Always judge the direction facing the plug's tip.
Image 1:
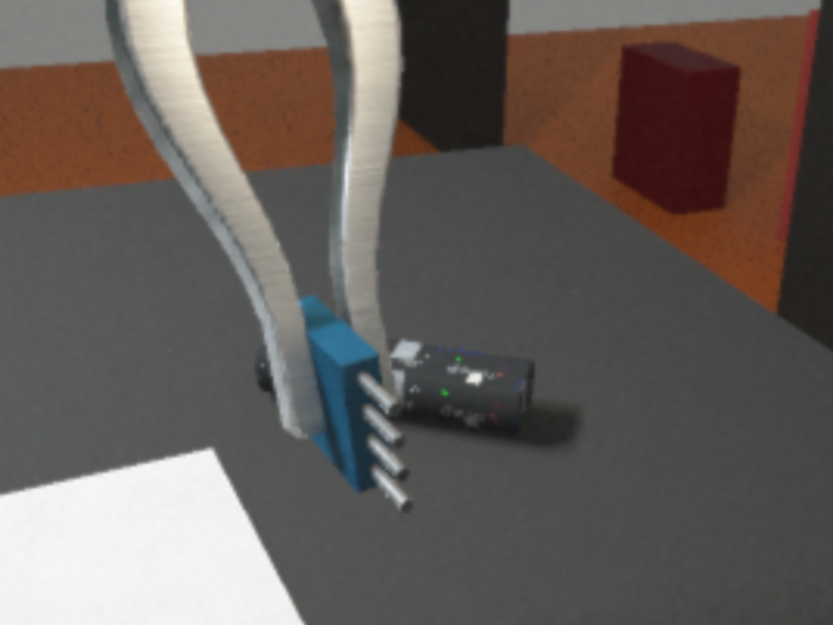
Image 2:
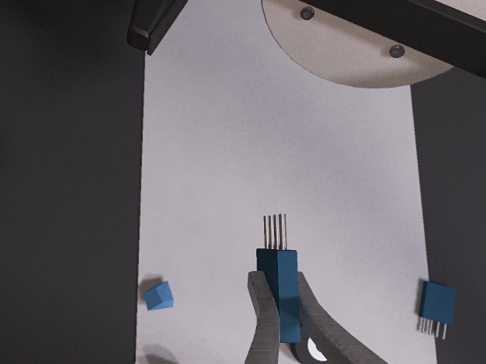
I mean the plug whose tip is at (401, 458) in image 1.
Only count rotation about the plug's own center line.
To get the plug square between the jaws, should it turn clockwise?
yes
